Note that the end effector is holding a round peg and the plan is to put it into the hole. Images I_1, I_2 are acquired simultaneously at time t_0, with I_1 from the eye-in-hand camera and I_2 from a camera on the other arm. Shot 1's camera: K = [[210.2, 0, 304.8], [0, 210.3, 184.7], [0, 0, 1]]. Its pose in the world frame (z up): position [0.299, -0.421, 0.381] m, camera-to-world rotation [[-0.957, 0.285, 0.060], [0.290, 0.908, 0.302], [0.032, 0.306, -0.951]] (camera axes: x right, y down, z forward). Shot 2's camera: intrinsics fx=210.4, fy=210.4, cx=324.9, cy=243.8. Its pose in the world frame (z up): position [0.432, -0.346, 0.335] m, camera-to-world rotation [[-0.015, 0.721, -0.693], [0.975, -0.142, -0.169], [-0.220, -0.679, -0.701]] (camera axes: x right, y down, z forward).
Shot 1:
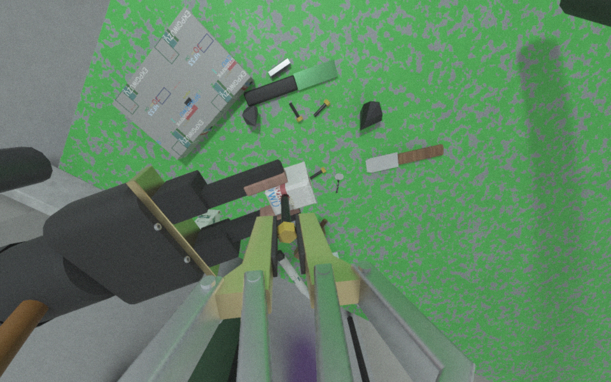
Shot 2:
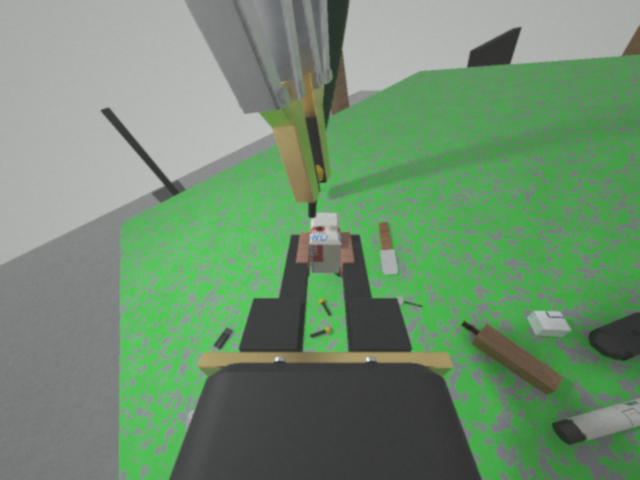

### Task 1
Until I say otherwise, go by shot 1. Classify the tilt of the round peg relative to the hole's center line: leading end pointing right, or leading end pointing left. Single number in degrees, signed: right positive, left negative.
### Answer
-2
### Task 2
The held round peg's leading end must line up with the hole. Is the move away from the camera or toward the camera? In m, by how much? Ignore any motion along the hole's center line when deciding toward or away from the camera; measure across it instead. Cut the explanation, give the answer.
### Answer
away, 0.0050 m
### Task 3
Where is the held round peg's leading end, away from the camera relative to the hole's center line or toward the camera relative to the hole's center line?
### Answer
toward
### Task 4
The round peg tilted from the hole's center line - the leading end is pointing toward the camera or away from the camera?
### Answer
toward
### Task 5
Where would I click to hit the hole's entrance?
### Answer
(285, 197)
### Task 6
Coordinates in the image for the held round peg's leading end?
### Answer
(284, 199)
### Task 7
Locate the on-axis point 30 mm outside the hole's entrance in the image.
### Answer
(285, 225)
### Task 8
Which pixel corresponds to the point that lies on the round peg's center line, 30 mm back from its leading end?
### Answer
(286, 232)
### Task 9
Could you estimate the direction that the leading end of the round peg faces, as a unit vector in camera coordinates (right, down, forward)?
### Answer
[-0.12, -0.55, 0.83]
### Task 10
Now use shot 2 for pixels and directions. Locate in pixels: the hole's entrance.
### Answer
(319, 228)
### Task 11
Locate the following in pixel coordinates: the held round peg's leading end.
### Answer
(312, 216)
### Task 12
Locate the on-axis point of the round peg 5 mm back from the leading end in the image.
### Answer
(312, 210)
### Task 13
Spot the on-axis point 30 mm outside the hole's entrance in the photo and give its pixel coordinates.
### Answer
(318, 190)
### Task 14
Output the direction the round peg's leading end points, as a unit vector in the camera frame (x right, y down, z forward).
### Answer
[-0.06, 0.70, 0.71]
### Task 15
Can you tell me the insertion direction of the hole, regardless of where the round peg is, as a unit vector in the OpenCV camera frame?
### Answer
[0.00, 0.69, 0.72]
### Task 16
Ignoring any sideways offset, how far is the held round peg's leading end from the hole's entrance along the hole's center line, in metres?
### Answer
0.0100 m
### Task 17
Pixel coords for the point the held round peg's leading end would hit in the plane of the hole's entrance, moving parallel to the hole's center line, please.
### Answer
(312, 227)
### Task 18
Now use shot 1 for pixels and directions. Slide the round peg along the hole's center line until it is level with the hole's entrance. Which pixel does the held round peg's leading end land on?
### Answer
(284, 191)
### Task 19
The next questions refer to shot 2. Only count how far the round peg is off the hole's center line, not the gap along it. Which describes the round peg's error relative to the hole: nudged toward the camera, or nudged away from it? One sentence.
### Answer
It's nudged away from the camera.
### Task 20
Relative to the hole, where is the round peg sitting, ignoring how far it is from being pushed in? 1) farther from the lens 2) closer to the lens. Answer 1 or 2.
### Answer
1
